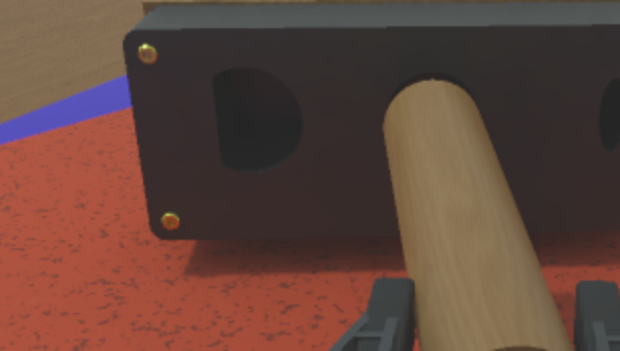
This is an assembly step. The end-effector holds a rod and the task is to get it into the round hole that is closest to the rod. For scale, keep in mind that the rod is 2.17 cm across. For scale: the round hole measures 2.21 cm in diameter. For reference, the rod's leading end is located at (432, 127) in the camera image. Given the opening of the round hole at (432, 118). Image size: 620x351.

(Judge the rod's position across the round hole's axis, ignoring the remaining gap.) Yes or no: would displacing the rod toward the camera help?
No
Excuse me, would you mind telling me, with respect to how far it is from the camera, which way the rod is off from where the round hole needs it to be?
Too near the camera
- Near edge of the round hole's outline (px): (426, 72)
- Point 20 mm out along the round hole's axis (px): (436, 144)
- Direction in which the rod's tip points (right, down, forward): [-0.13, -0.52, 0.84]
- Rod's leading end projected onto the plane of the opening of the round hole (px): (429, 106)
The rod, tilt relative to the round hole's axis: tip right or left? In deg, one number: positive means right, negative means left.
-3
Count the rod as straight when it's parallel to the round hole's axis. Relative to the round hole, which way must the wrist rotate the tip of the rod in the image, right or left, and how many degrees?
Right, 3 degrees
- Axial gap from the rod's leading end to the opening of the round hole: 16.6 mm
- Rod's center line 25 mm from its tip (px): (445, 173)
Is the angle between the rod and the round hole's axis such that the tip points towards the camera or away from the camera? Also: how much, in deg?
5° towards
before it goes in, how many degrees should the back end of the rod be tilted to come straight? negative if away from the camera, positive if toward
+5°
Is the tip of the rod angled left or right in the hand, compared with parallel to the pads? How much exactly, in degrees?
9° left
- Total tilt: 5°
